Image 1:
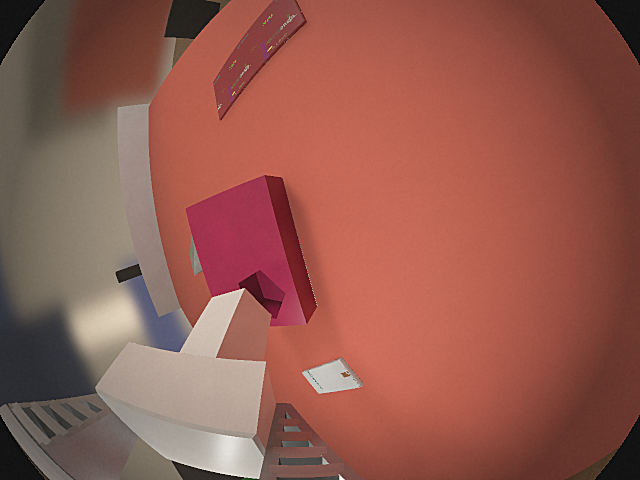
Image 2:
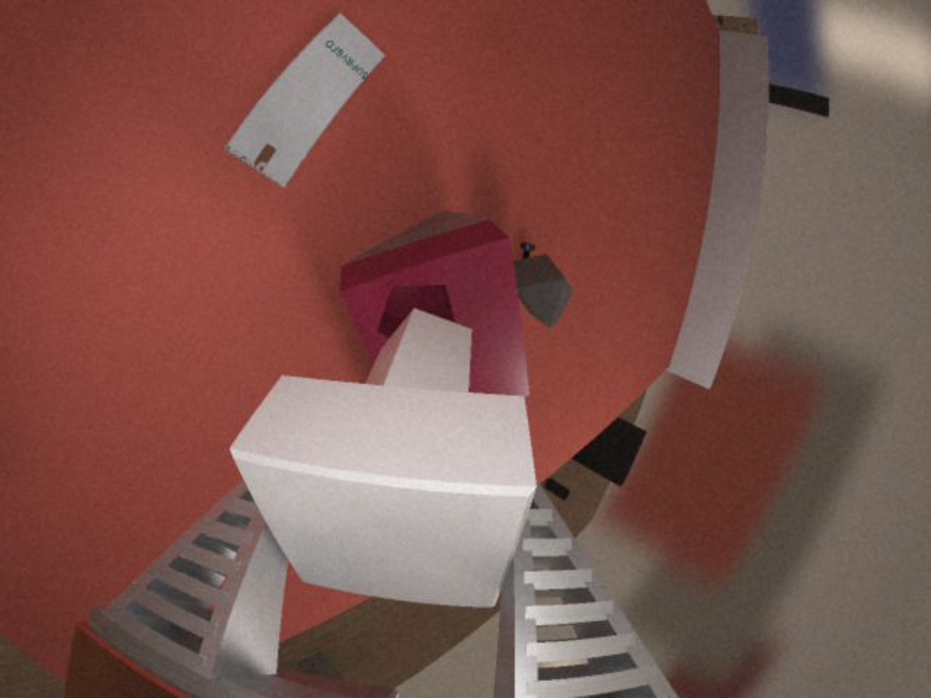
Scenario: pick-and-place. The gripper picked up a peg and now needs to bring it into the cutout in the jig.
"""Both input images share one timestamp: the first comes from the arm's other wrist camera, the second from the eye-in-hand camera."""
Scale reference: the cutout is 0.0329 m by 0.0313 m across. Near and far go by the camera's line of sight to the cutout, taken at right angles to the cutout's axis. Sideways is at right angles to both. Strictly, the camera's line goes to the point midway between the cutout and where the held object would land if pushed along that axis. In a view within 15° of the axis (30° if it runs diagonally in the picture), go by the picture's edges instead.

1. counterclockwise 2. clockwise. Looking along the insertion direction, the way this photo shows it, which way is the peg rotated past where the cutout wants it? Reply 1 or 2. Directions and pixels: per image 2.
2
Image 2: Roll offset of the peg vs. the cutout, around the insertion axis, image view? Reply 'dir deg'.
cw 16
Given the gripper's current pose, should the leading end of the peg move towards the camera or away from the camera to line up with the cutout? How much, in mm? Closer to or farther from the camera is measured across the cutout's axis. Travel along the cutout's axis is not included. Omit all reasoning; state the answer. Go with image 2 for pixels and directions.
0.1 mm away
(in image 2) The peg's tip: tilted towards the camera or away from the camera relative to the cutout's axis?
Away
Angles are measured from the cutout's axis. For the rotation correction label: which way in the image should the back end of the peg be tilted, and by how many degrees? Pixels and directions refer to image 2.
Right, 16°
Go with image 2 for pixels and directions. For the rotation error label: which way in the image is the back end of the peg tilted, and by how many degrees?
Left, 16°
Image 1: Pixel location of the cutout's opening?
[260, 296]
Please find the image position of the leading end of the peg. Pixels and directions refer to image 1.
[239, 314]
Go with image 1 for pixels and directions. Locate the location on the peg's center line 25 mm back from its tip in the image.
[227, 347]
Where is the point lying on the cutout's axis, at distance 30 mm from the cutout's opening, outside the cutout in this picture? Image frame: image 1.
[233, 319]
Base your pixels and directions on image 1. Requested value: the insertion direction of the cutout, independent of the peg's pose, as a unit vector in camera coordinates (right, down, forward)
[0.25, -0.20, 0.95]
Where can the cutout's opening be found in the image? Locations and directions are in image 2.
[417, 317]
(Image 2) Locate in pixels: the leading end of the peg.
[429, 352]
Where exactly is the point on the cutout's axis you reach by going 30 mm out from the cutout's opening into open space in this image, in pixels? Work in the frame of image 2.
[433, 363]
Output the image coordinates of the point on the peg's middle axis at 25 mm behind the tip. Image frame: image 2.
[419, 396]
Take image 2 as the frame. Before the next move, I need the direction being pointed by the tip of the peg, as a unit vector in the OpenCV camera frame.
[0.05, -0.49, 0.87]
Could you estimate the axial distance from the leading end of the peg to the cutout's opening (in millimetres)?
23.9
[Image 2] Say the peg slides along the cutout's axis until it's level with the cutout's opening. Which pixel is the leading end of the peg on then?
[417, 317]
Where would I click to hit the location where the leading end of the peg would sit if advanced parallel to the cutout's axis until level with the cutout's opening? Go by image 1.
[260, 296]
